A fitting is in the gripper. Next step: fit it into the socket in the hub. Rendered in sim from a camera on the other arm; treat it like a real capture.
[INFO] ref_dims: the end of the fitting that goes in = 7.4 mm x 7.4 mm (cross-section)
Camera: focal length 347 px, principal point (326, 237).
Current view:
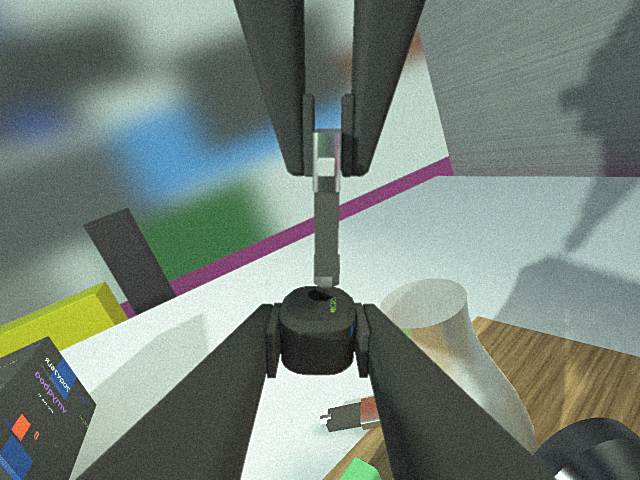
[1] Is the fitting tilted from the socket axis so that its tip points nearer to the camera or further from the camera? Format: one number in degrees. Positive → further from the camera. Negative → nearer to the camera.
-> 0

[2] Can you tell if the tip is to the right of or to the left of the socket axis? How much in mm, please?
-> Right, 2 mm

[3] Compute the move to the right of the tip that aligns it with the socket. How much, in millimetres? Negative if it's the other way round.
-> -2

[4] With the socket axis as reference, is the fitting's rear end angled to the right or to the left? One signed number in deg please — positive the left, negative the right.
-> 0

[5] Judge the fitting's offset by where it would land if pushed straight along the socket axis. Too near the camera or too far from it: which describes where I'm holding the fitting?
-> Too near the camera.

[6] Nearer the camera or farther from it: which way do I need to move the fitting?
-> Farther from it.
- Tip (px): (326, 281)
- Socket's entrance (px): (320, 294)
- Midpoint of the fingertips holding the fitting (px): (327, 172)
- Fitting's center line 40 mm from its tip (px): (327, 139)
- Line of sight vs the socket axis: 61 degrees
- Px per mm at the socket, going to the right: 3.3
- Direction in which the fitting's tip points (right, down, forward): [-0.01, 0.94, 0.34]
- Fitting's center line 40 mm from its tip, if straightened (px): (327, 139)
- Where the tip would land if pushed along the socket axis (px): (326, 297)
